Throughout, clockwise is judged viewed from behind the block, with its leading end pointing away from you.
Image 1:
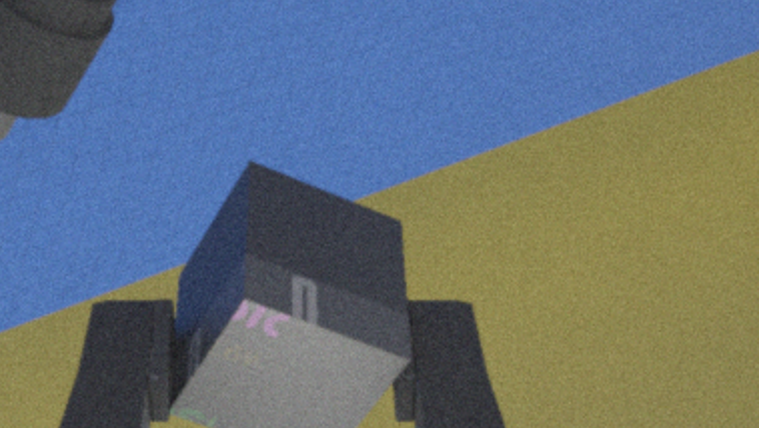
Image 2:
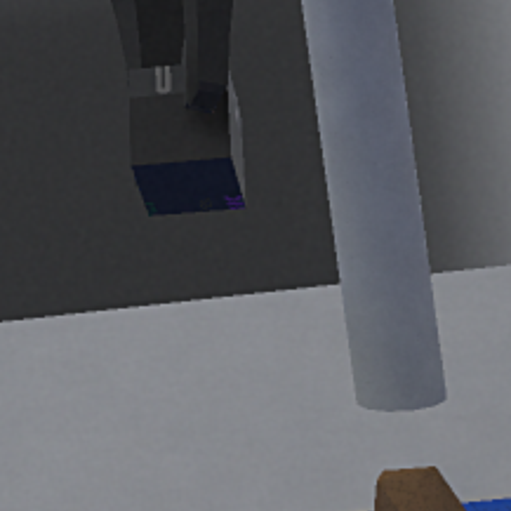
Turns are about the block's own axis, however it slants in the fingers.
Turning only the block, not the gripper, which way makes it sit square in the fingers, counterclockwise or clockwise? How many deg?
counterclockwise, 27°
